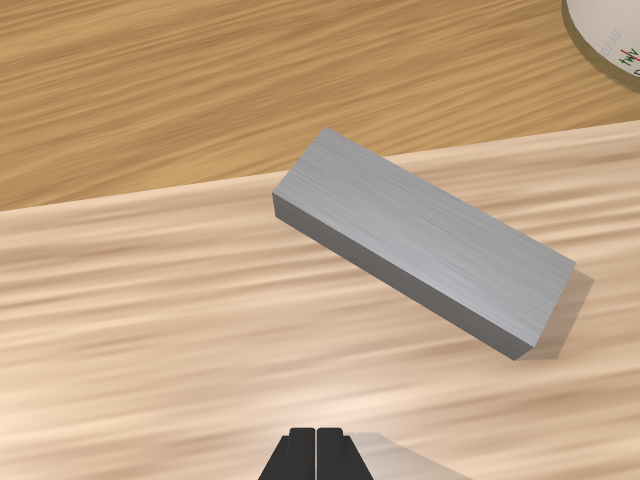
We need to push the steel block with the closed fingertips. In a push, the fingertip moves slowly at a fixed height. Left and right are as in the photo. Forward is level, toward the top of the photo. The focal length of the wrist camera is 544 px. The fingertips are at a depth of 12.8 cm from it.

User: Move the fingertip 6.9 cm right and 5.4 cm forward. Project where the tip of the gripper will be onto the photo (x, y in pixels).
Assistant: (566, 253)

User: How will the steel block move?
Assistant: It slides, and turns counterclockwise by about 40° (seen from above).

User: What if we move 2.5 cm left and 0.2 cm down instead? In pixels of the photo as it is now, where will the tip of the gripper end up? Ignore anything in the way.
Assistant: (211, 464)

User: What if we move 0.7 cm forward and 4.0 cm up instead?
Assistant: (316, 406)
